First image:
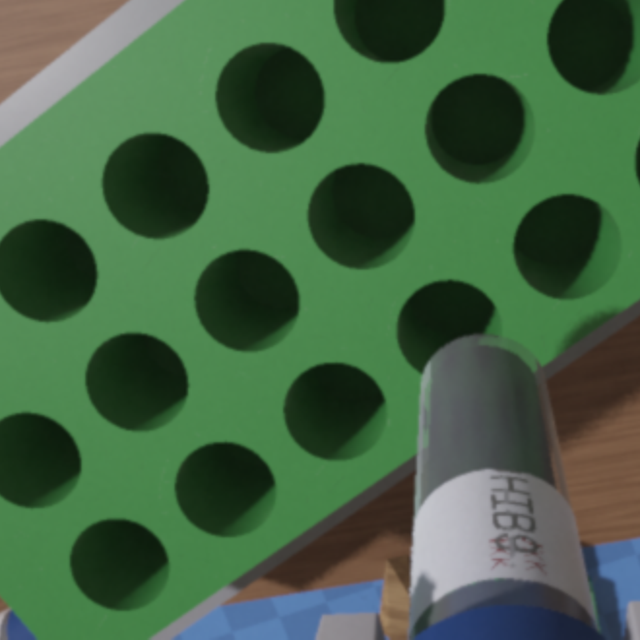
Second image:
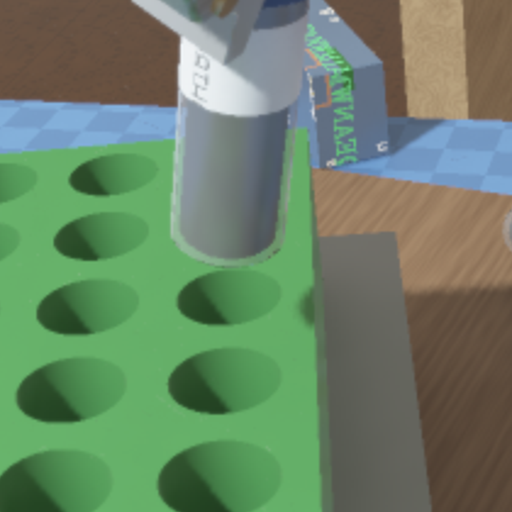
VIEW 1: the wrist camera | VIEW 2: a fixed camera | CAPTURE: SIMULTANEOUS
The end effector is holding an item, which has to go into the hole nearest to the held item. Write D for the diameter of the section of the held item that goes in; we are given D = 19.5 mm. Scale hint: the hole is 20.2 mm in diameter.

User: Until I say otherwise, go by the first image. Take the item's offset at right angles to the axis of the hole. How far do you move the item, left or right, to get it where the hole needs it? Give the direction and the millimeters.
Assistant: 6 mm left

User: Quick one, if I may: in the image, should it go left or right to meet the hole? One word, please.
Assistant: left

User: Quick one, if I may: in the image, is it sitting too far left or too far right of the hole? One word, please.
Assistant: right

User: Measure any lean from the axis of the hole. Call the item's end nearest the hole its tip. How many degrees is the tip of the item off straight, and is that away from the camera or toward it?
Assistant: 12°, toward the camera

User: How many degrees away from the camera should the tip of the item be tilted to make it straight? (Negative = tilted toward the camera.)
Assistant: 12°

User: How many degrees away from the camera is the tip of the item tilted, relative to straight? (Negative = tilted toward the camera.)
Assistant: -12°
